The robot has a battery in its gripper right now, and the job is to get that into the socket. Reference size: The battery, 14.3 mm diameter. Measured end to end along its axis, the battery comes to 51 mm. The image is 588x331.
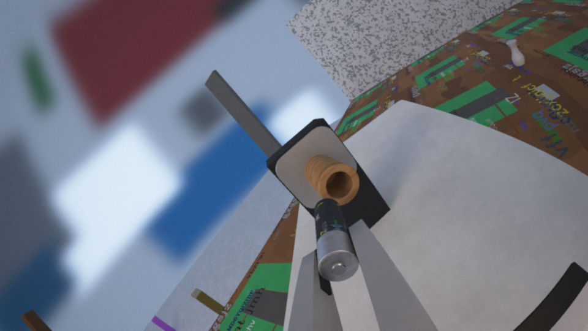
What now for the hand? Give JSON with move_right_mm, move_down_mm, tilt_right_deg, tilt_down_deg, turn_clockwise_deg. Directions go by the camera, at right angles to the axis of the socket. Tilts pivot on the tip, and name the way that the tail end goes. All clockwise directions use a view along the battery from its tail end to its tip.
{"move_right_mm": 10.1, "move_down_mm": -11.0, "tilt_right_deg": 12, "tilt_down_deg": -2, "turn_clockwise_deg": 0}

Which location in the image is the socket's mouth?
(340,185)

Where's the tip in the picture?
(327,210)

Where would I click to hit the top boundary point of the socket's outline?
(340,171)

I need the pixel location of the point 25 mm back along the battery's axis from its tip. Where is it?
(331,232)

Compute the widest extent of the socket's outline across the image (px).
28 px

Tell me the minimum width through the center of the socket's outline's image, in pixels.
25 px

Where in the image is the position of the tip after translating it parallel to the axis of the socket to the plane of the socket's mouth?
(322,204)

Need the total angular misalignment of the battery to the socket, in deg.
12°
